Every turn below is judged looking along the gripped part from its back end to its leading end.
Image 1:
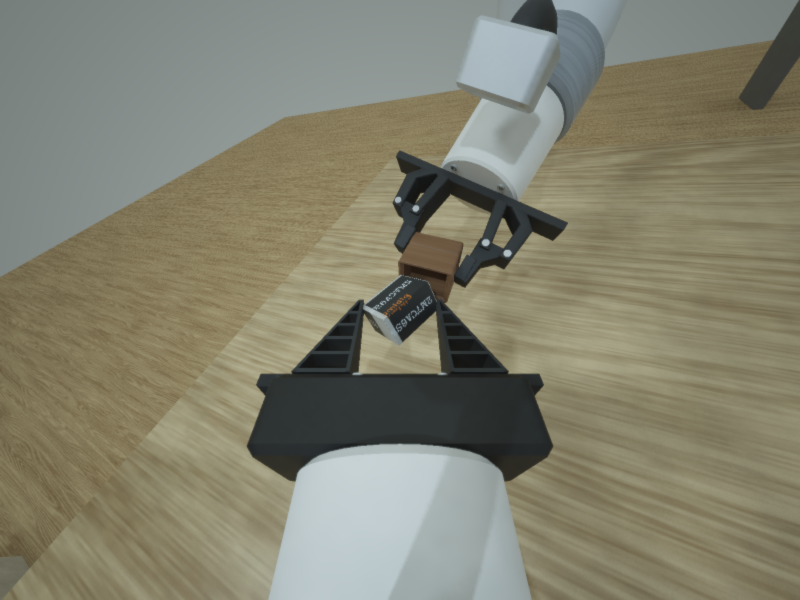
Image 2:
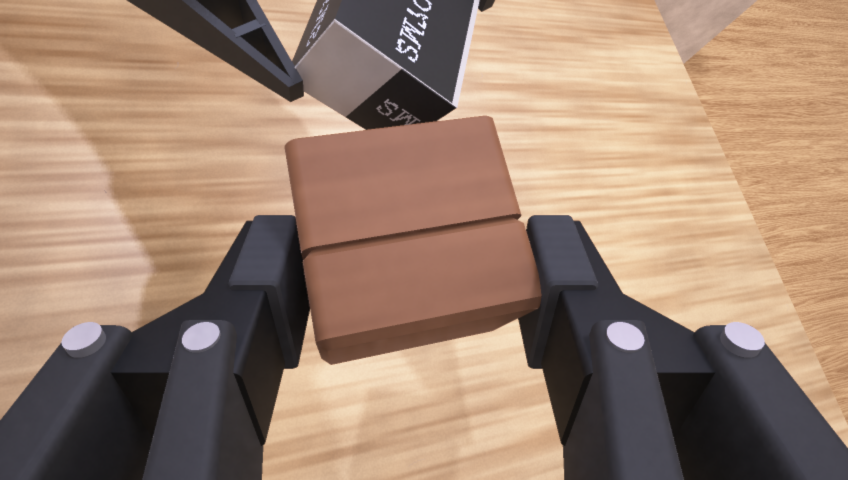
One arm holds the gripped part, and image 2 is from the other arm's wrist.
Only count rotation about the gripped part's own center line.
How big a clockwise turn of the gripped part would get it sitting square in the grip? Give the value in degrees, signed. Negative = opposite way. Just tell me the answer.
35
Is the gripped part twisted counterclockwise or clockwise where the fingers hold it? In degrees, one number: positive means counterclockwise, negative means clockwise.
35
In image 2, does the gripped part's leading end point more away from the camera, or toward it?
toward
